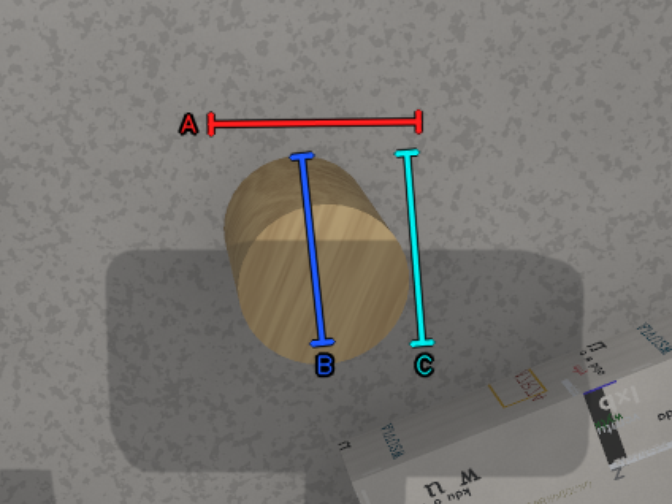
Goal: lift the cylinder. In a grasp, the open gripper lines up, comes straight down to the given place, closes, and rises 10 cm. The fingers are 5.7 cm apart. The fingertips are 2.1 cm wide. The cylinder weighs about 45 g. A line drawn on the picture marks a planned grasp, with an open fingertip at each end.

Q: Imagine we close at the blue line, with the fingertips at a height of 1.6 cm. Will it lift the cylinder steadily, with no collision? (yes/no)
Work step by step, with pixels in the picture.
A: Open fingertips: (301, 156) and (322, 342)
Way in: clear.
The fingers overlap it by 3.3 cm from their tips.
Width at the pads: 4.3 cm
Once gripped, the pads press on it head-on.
Weight: about 45 g
Center of mass: (309, 254), 0.2 cm horizontally from the middle of where it's gripped
The pads can hold that.
Answer: yes
